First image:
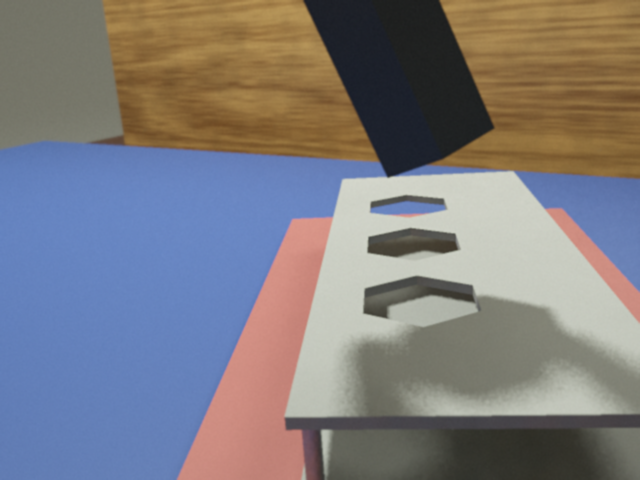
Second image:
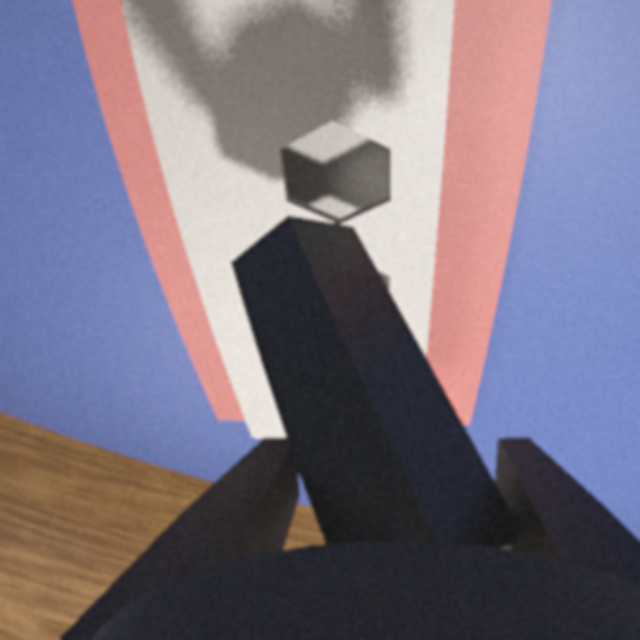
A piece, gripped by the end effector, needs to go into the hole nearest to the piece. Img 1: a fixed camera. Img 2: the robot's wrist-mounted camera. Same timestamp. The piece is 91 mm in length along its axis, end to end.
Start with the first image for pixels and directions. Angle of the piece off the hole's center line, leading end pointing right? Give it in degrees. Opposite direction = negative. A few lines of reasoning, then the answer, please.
Leading end at (437, 149)
30 mm back along its center line: (396, 57)
If it were straight, that would be at (436, 47)
The difference has a component of 40.2 px left
At about 3.45 px/mm, that's 40.2 / 3.45 = 11.7 mm
Its rear end leans asin(11.7 / 30) = 23° that way, so its leading end points right
Answer: 23

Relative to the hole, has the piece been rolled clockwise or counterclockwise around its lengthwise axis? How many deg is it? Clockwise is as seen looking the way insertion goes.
counterclockwise, 1°

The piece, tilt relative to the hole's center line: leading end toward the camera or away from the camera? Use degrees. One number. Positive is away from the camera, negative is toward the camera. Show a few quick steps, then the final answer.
If it were straight, the piece would be seen about 79° from end-on
It's seen about 80° from end-on
Its rear end leans 80 - 79 = 1° away from the camera, so its leading end points toward the camera
Answer: -1

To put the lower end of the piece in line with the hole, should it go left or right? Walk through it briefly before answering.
Leading end at (437, 149), hole at (419, 298)
Gap along the axis ≈ 50.7 mm
Pushed straight in, it lands at (439, 302)
Its miss has a component of 20.1 px right
Scale that way ≈ 3.06 px/mm
Offset = 20.1 / 3.06 = 6.6 mm
Answer: left

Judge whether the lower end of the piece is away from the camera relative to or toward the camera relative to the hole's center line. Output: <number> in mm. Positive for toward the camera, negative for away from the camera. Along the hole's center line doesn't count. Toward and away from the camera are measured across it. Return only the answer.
2.9
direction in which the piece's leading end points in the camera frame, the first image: [0.44, 0.87, 0.21]
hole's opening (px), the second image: (336, 175)
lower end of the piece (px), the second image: (297, 269)
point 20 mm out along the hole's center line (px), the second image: (330, 210)
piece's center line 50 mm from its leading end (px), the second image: (361, 420)
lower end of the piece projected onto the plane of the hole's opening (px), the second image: (316, 168)
